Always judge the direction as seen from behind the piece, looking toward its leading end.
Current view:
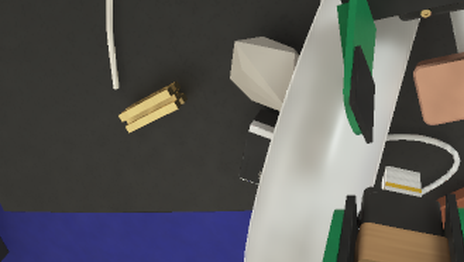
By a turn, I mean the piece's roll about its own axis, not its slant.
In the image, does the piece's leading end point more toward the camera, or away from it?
Away

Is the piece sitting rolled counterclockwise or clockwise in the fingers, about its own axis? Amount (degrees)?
Clockwise, 15°

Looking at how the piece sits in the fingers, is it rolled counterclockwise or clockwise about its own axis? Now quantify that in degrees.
Clockwise, 15°
